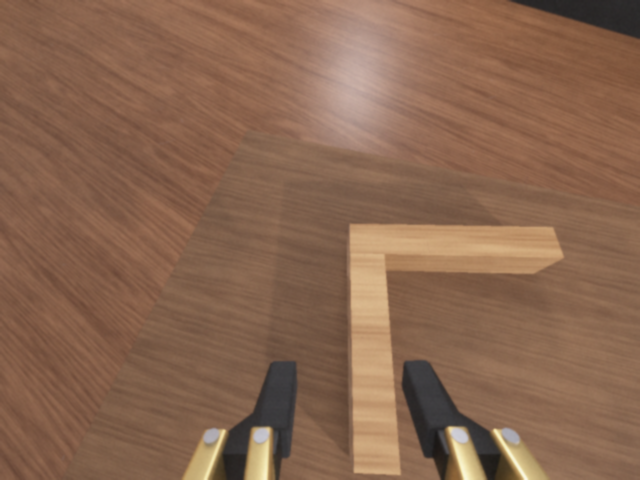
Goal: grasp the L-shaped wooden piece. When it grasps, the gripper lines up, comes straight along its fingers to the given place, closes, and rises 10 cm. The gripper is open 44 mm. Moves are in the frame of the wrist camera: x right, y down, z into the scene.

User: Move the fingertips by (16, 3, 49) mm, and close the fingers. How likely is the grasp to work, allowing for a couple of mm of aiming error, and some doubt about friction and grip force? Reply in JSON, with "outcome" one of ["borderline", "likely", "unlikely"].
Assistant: {"outcome": "likely"}

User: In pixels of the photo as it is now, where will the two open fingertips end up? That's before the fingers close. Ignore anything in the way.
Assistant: (330, 340) and (405, 340)
